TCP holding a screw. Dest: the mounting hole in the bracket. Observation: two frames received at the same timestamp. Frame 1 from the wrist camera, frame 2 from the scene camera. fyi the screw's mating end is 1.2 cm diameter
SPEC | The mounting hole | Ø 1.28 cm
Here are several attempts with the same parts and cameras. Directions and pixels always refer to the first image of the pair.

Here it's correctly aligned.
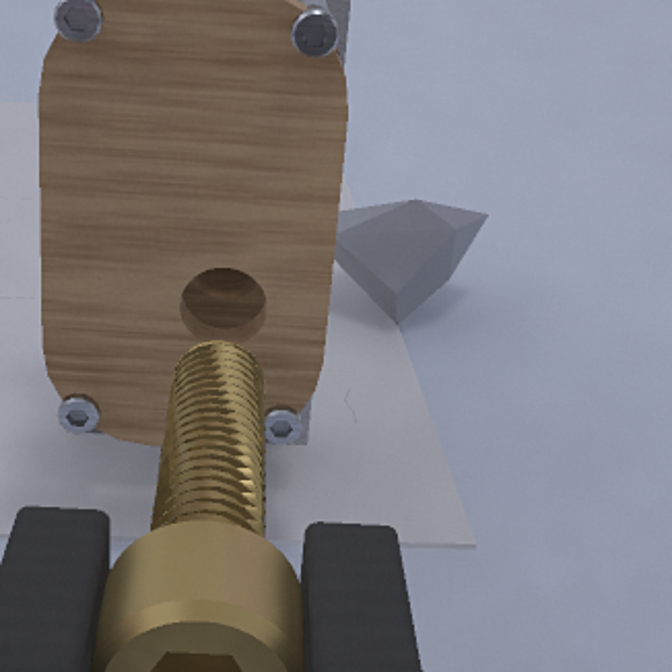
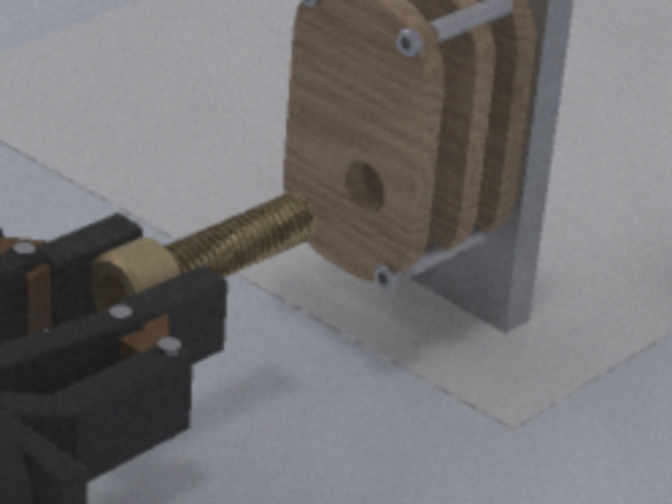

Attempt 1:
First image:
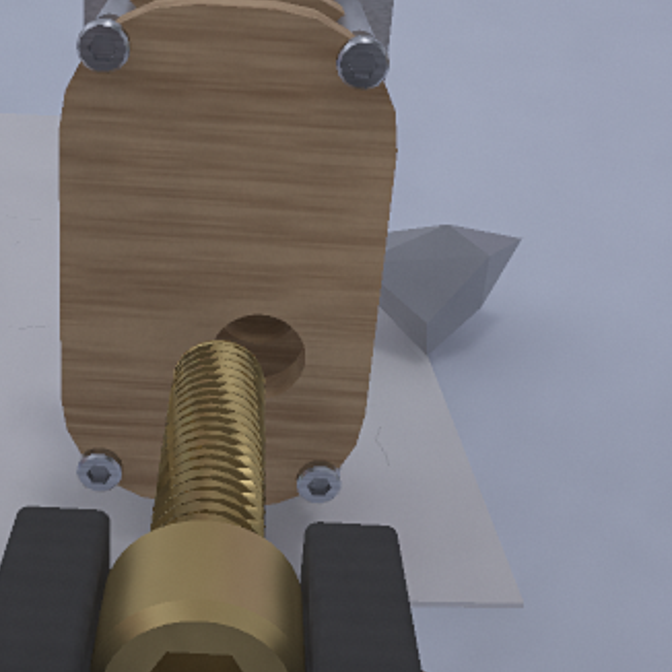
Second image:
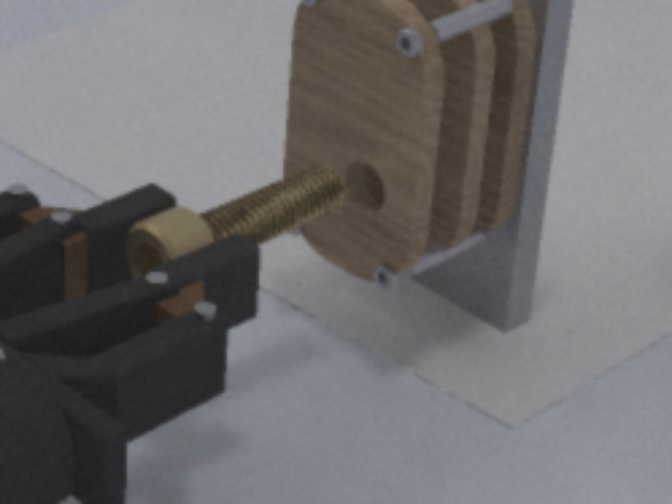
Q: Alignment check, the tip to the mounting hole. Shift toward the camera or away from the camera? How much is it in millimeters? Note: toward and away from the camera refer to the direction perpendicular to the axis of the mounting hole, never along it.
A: Away, 0.3 mm

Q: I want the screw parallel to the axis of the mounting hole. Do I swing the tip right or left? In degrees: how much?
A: 0°

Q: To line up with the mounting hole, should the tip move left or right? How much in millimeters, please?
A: Right, 5.0 mm
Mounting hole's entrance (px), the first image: (257, 357)
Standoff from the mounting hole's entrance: 6.6 mm

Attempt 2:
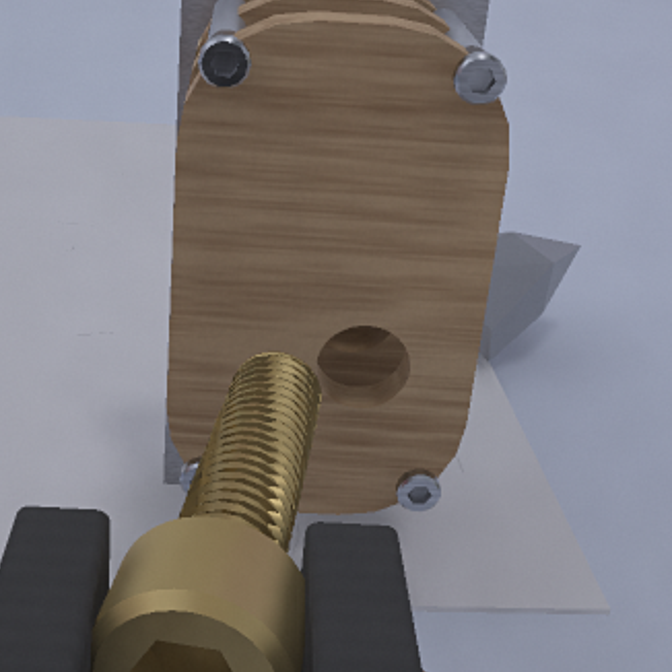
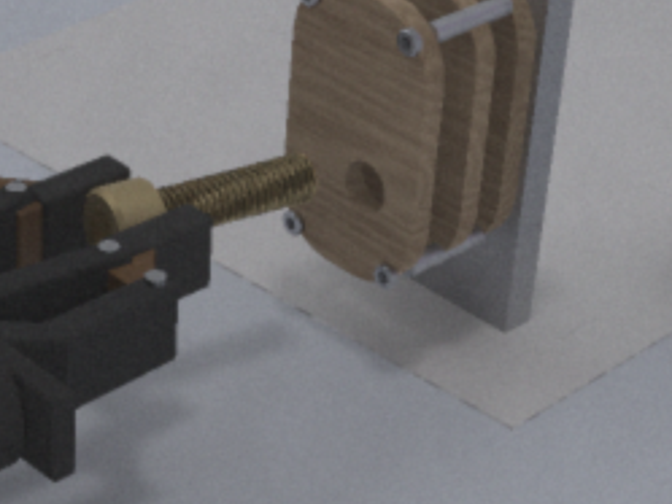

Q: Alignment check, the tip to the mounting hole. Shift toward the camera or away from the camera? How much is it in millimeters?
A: Away, 2.3 mm

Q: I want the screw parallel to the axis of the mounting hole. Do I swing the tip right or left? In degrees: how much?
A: Left, 9°

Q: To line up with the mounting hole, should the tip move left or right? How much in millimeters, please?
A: Right, 11.6 mm
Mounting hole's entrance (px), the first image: (363, 367)
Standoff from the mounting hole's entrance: 8.0 mm

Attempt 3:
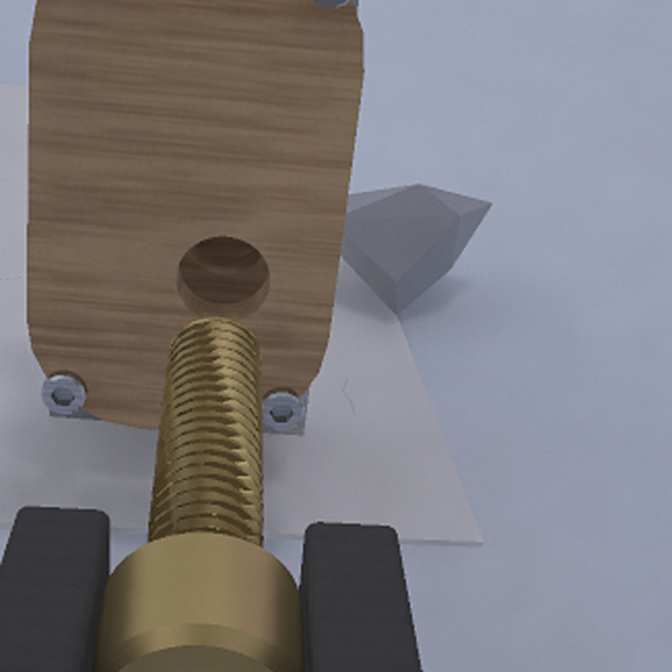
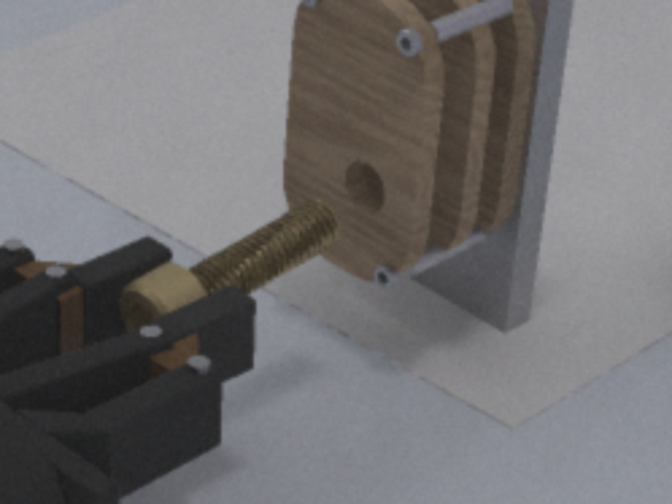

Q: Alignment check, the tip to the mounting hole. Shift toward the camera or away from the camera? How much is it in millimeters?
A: Toward, 4.7 mm

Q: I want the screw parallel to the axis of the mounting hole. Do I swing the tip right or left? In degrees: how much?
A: 0°

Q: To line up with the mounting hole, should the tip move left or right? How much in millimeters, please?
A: Right, 0.5 mm
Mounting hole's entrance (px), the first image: (223, 280)
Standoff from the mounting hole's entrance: 12.3 mm

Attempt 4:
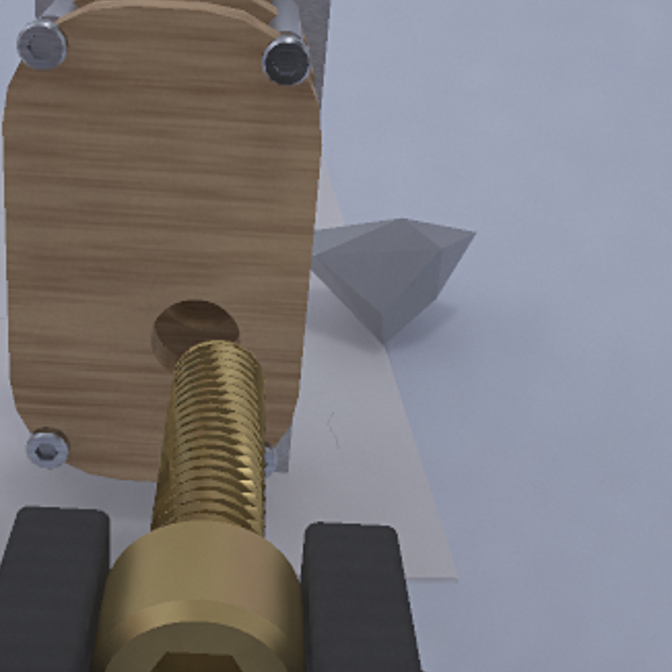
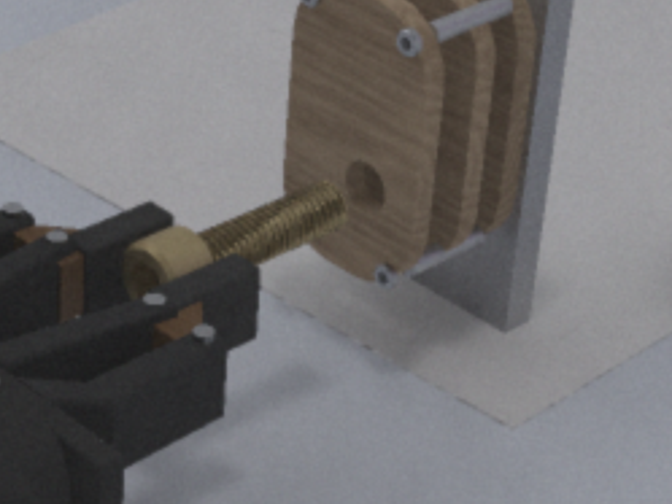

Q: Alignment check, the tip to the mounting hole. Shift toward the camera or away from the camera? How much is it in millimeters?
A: Away, 2.6 mm

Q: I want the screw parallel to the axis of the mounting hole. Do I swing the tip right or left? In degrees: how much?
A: 0°

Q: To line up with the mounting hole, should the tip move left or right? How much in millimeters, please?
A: Left, 3.6 mm
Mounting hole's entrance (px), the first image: (195, 340)
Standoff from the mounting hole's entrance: 14.8 mm

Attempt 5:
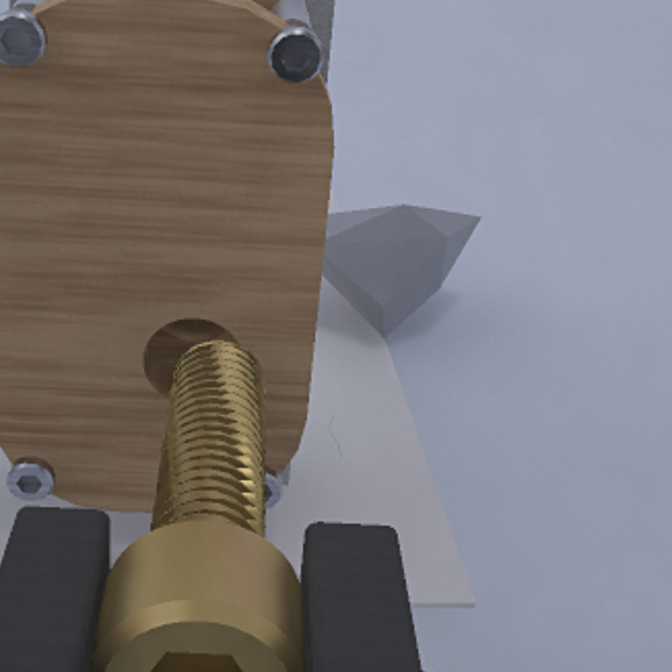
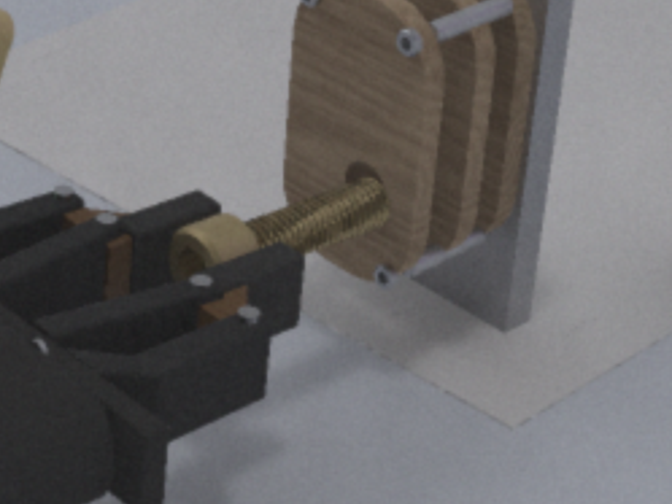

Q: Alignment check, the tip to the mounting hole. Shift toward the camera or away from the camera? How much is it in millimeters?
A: Toward, 2.1 mm

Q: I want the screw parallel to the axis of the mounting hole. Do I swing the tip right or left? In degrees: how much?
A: Left, 1°

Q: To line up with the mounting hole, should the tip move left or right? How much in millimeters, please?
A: Left, 3.4 mm
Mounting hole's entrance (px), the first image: (193, 362)
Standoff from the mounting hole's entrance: 0.4 mm
